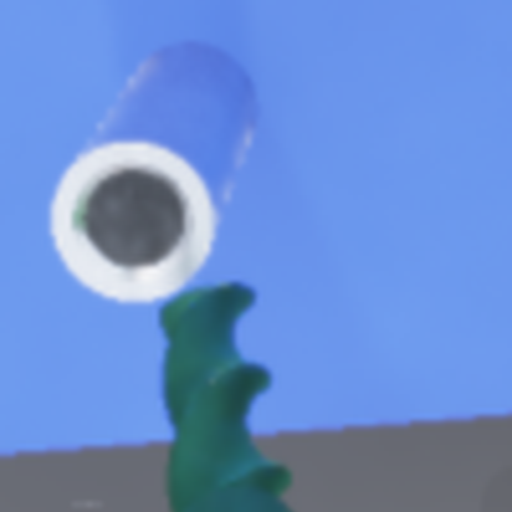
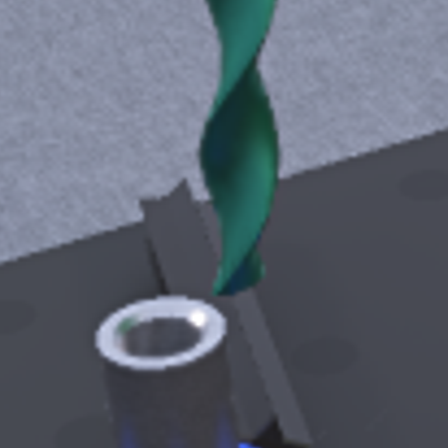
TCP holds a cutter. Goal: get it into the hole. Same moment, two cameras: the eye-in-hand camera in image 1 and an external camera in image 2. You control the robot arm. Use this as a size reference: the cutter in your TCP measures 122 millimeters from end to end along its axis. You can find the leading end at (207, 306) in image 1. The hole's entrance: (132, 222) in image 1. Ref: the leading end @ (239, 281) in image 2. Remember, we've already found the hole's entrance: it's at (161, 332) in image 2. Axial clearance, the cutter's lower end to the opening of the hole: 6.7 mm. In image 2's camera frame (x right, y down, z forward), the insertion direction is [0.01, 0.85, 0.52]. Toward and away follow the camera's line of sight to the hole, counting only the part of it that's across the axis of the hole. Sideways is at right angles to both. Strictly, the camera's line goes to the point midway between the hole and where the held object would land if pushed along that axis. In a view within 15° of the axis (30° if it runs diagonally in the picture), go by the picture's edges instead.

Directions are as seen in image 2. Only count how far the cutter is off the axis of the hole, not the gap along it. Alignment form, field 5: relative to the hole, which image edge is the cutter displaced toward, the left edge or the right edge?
Right edge
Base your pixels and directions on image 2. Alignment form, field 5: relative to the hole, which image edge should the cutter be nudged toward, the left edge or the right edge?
Left edge
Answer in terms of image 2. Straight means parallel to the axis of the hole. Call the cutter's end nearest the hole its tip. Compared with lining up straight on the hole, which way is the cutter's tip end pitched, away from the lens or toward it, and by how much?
Toward the lens, 5°
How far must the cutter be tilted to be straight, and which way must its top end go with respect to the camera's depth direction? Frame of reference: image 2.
5 degrees, top end toward the camera
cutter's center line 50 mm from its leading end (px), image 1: (228, 470)
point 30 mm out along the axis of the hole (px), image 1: (92, 299)
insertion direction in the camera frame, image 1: [0.14, -0.38, 0.92]
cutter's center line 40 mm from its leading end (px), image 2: (239, 9)
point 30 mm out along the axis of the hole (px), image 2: (133, 143)
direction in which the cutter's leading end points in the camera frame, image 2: [-0.08, 0.90, 0.43]
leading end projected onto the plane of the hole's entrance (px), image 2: (244, 321)
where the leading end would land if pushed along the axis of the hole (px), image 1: (213, 289)
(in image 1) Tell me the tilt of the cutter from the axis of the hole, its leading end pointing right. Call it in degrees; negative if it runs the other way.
-7
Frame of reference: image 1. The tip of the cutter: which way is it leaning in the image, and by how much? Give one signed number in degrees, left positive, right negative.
7°
